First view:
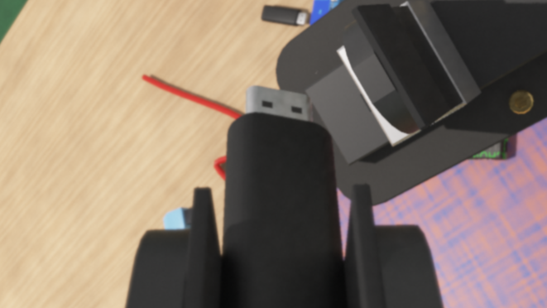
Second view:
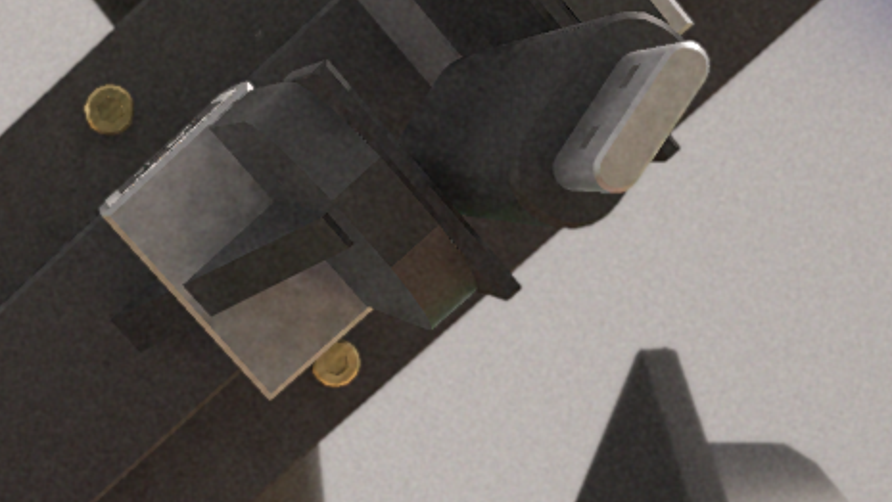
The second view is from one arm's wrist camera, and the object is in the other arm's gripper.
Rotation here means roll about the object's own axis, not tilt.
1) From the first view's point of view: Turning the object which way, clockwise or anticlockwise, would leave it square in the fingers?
anticlockwise
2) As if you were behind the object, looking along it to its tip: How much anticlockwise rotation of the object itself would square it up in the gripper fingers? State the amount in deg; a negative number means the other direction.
+15.9
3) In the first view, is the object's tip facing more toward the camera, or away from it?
away
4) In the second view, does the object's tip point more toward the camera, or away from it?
toward
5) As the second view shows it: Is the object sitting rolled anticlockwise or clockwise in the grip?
anticlockwise
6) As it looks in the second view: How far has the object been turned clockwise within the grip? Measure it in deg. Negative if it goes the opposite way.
-15.9
